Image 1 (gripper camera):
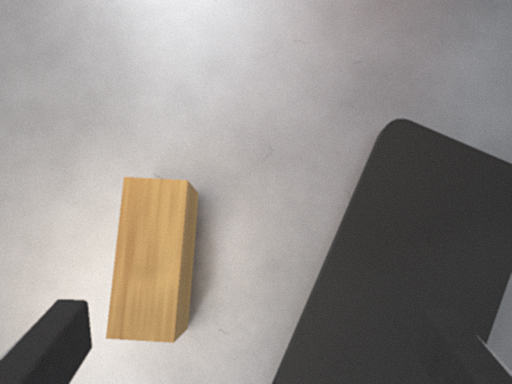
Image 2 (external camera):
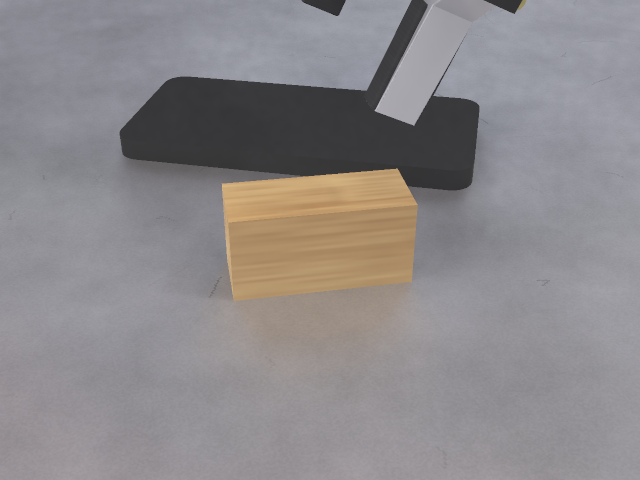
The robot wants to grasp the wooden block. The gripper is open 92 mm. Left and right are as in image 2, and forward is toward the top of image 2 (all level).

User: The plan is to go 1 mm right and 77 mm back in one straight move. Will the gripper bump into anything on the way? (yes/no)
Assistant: no
